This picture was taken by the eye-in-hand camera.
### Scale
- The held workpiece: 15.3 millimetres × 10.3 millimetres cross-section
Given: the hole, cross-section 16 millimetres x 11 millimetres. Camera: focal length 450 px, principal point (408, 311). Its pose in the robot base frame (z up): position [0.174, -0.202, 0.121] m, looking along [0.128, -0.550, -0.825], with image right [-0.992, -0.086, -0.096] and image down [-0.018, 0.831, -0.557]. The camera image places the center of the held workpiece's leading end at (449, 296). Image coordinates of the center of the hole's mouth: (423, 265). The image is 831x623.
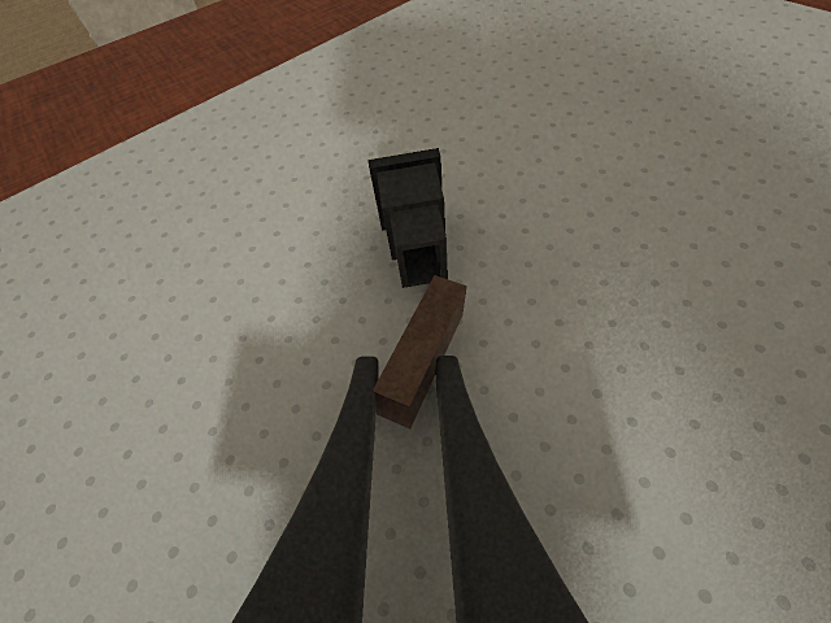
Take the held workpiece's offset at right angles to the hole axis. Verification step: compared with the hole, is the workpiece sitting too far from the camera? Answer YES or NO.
YES
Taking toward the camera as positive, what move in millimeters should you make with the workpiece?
6.5 mm
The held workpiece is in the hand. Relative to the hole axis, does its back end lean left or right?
left
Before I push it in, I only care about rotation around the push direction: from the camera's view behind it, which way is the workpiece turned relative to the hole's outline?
Clockwise
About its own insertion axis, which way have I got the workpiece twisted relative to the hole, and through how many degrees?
Clockwise, through 5 degrees.
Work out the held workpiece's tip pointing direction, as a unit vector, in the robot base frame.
[-0.33, -0.94, -0.05]
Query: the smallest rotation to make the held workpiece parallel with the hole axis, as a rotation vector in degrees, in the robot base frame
[-3, -1, 32]
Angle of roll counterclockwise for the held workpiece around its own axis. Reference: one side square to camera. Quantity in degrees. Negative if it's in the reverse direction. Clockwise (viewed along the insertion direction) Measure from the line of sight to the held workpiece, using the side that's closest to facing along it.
12
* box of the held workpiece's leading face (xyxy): [432, 275, 467, 315]
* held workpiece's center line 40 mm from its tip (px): (393, 408)
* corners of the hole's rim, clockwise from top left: (402, 250), (439, 244), (441, 278), (408, 283)
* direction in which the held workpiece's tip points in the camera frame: [0.41, -0.75, 0.52]
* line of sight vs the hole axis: 50°
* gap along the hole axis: 8.9 mm
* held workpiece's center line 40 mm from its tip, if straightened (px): (477, 419)
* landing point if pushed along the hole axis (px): (443, 273)
